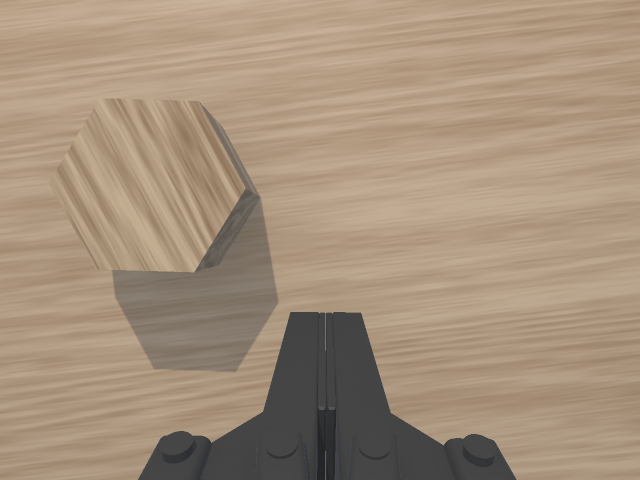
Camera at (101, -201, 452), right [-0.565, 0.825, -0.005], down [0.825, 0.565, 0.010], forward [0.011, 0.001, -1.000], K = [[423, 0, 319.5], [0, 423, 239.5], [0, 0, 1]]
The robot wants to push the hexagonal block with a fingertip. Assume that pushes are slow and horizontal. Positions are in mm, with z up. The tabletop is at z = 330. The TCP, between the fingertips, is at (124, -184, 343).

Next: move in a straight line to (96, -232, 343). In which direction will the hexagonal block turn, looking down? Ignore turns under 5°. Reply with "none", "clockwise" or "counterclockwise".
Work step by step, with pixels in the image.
The push goes from (325, 348) to (230, 153).
In the image, it goes mostly up.
The center of mass is at (166, 190).
The push's line passes right of the center of mass.
Pushing up, right of the center of mass, turns it counterclockwise.
Answer: counterclockwise
